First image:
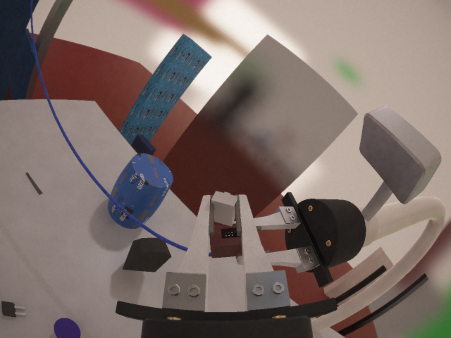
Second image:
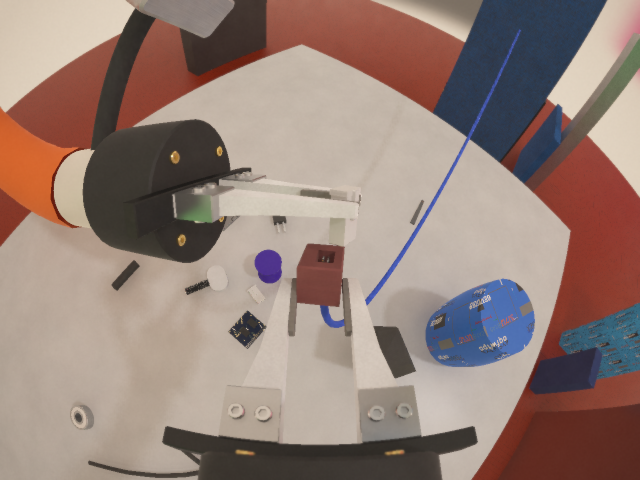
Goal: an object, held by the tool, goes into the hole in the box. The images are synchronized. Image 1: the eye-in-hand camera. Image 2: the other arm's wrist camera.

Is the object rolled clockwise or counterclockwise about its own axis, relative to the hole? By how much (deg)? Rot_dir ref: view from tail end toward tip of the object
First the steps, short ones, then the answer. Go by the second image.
Across its tip, its midline runs from (335, 239) to (349, 243)
Matched to the hole, that would run from (334, 240) to (350, 241)
So it's rolled about 24° clockwise
Answer: clockwise, 24°

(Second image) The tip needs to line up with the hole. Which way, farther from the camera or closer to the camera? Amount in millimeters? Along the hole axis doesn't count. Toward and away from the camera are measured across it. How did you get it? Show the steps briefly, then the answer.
The second image: tip at (342, 241), hole at (325, 256)
The first image: tip at (224, 220), hole at (230, 232)
Let g be the gap along the axis, d the offset away from the second image's camera, and s the offset to the right in the second image
s ≈ 6.2 mm
In the second image it looks 6.3 mm out along the axis: 0.91 g + 0.41 d - 0.01 s = 6.3
In the first image it looks -3.8 mm across the axis (right is positive): -0.99 d - 0.17 s = -3.8
Solving: g = 5.7 mm, d = 2.8 mm
Answer: closer, 2.8 mm

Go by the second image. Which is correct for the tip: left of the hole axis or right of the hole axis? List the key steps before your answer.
Tip at (342, 241), hole at (325, 256)
Gap along the axis ≈ 5.7 mm
Pushed straight in, it lands at (341, 254)
Its miss has a component of 15.5 px right
Scale that way ≈ 2.5 px/mm
Offset = 15.5 / 2.5 = 6.2 mm
Answer: right

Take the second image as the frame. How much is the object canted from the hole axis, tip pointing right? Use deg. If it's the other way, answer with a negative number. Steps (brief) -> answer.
Tip at (342, 241)
20 mm back along its center line: (345, 191)
If it were straight, that would be at (345, 191)
The difference has a component of 0.0 px right
At about 2.66 px/mm, that's 0.0 / 2.66 = 0.0 mm
Its tail end leans asin(0.0 / 20) = 0° that way
Answer: 0

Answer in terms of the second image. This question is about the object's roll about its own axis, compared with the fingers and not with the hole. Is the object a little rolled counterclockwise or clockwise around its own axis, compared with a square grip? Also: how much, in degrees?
clockwise, 20°
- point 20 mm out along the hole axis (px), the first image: (231, 214)
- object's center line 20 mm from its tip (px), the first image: (224, 199)
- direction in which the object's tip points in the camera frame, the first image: [0.01, 0.75, 0.66]
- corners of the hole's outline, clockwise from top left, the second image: (318, 250), (335, 251), (333, 263), (315, 261)
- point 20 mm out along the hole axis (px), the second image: (328, 206)
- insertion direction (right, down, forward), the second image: [-0.04, 0.93, 0.35]
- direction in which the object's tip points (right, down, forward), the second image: [-0.04, 0.93, 0.35]
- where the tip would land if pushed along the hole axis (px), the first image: (224, 225)
